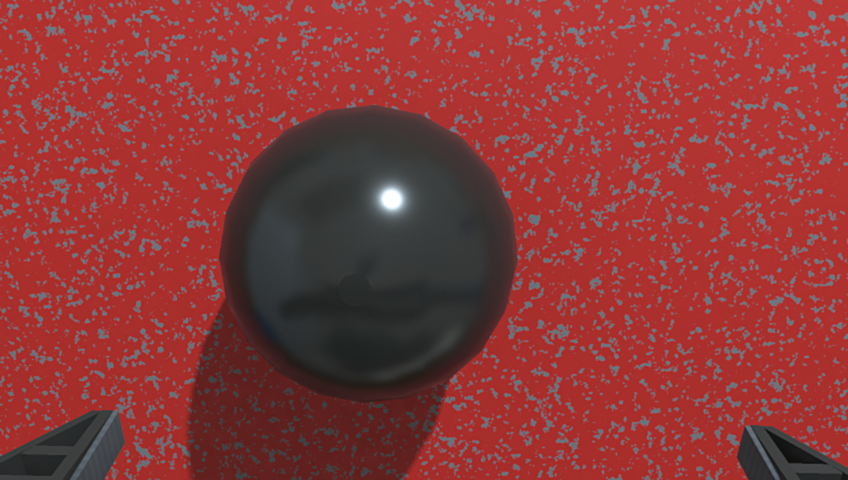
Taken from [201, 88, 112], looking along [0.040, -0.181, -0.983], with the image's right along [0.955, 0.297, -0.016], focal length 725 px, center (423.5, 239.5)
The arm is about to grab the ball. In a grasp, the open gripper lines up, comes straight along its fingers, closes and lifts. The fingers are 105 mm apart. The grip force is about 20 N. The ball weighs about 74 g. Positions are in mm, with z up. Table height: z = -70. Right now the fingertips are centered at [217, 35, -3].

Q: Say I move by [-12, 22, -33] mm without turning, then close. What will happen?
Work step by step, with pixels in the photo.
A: Open fingertips: [159, 247] and [662, 257]
Their height above the table: 34 mm
Way in: clear.
The fingers overlap it by 28 mm from their tips.
Width at the pads: 61 mm
Once gripped, the pads press on it about 10° from head-on.
Weight: about 74 g
Center of mass: [370, 253]
The pads can hold that.
Answer: It's held firmly, and lifts cleanly.
